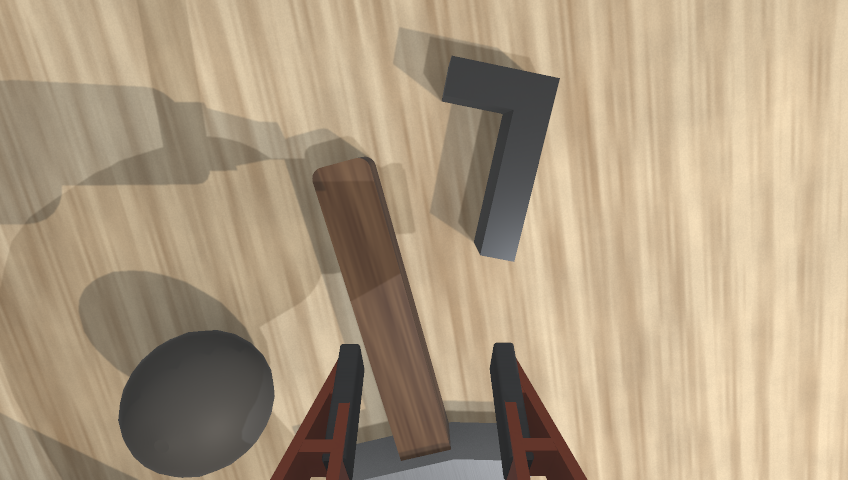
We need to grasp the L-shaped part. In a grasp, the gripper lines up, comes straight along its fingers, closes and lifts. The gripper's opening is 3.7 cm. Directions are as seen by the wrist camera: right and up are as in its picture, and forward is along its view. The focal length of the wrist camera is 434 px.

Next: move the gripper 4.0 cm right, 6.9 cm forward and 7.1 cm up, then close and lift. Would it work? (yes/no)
yes

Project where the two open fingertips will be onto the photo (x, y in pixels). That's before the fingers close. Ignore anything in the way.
(473, 156) and (556, 155)

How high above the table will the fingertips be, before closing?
1.9 cm
